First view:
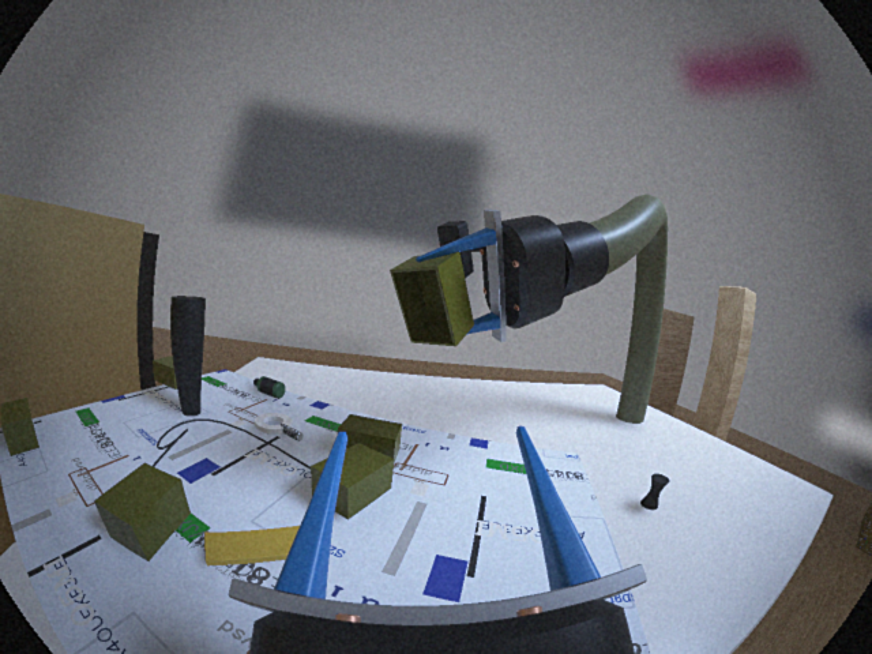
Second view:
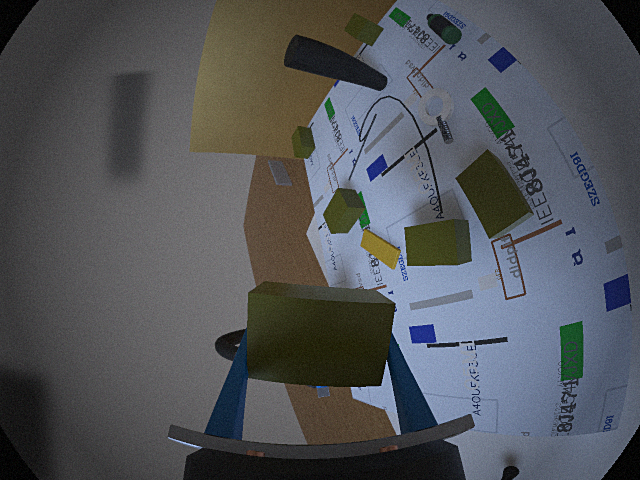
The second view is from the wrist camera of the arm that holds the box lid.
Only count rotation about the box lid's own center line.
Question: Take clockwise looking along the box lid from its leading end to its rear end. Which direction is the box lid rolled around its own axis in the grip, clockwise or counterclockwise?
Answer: counterclockwise

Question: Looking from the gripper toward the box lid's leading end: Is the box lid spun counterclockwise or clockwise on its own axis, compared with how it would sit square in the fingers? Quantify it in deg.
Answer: clockwise, 7°
